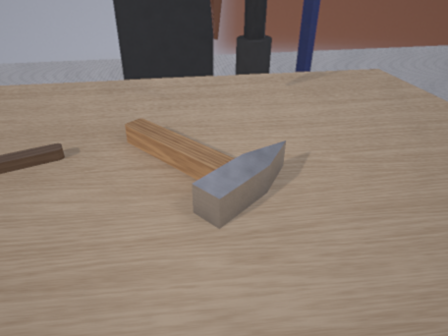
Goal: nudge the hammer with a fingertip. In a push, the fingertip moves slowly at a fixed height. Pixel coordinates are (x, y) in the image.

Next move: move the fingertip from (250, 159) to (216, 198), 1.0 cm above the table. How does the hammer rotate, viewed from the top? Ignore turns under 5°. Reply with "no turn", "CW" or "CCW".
CCW
